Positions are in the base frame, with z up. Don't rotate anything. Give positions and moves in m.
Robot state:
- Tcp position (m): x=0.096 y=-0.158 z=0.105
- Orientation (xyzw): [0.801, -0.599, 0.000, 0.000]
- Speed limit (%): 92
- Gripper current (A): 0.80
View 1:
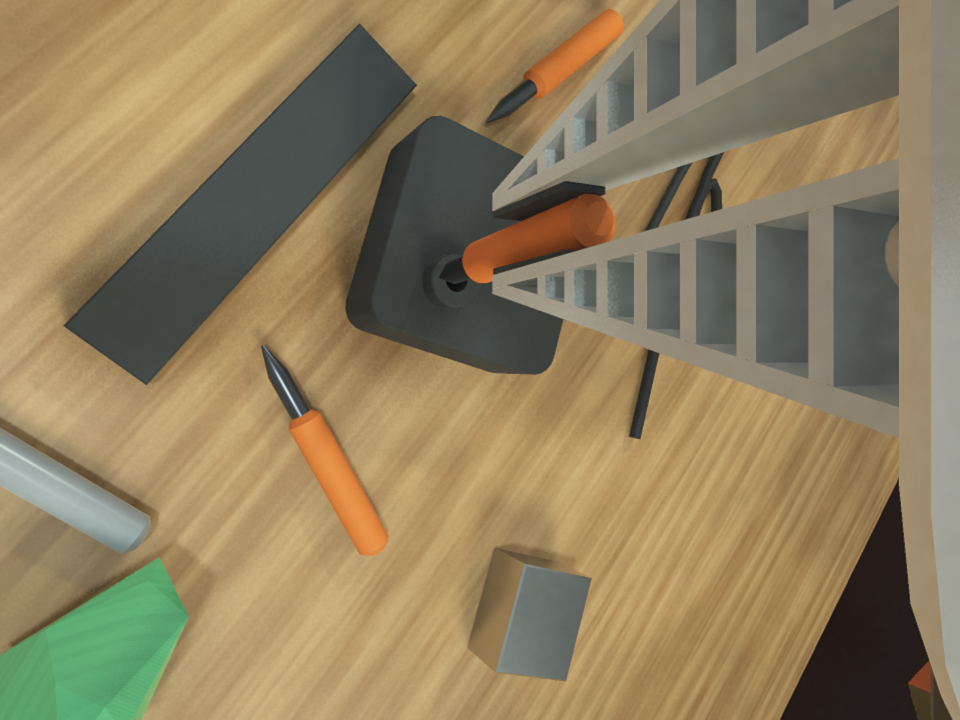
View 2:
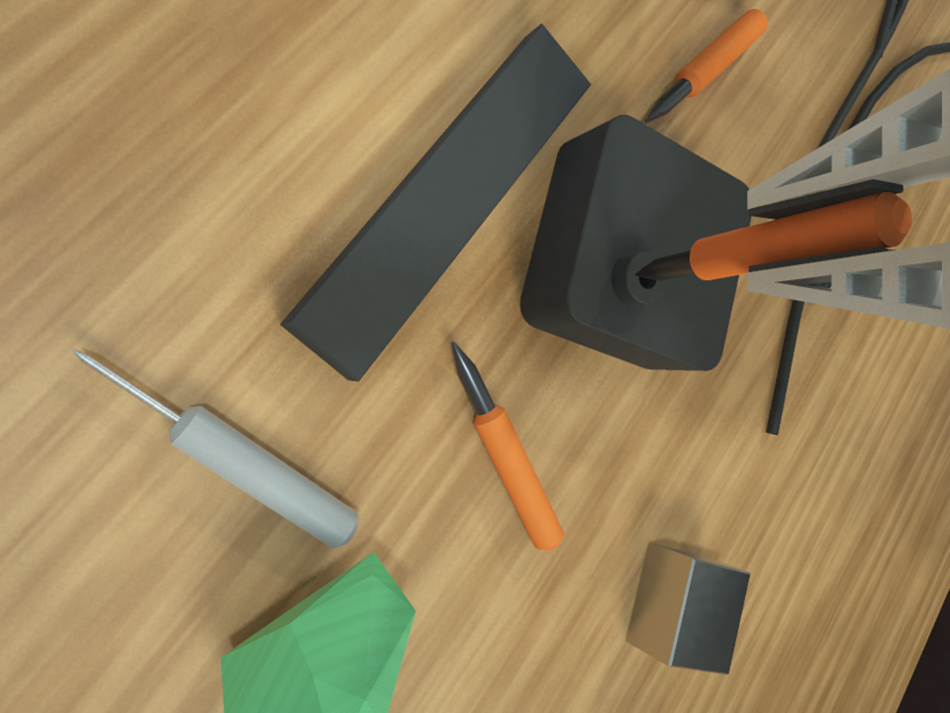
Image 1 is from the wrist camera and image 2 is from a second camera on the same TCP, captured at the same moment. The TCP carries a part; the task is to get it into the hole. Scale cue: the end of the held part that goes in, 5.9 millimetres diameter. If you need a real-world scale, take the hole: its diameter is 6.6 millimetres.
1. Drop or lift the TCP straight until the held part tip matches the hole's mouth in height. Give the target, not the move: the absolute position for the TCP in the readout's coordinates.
x=0.096 y=-0.158 z=0.103
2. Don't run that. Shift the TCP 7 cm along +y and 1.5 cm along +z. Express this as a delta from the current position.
x=0.000 y=0.070 z=0.015
